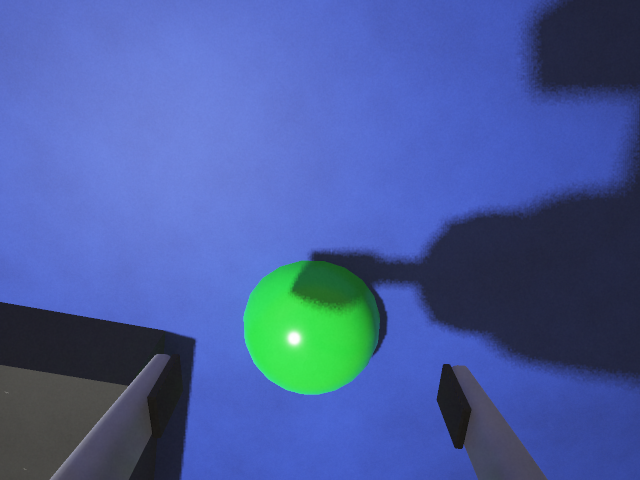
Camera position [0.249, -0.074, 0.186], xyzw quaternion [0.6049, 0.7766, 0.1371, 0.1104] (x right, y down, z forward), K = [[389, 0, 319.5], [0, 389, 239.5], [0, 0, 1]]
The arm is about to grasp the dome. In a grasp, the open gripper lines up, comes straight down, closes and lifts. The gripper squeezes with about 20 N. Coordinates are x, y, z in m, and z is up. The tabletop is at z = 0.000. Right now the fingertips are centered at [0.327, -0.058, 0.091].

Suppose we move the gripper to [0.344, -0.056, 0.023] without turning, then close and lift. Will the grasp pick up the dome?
No

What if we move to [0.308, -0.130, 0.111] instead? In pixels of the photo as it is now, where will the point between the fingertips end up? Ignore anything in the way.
[14, 304]

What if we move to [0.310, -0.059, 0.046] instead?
[321, 265]

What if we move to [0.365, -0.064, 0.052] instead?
[277, 382]

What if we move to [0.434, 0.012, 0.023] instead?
[389, 469]

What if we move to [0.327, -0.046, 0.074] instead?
[347, 349]

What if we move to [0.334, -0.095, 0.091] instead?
[185, 371]
